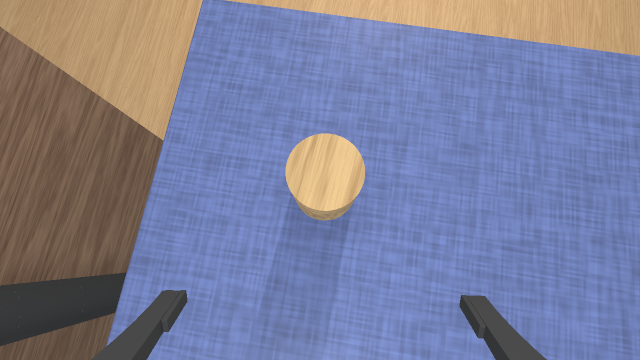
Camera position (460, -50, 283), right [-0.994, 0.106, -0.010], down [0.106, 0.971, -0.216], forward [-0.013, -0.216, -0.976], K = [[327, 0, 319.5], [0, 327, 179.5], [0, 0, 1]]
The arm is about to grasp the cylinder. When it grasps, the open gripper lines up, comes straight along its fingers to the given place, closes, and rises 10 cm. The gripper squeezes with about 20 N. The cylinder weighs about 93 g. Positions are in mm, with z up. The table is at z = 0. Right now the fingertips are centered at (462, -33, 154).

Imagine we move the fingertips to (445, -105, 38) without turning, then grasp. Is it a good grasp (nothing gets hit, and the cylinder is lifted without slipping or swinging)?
Yes.
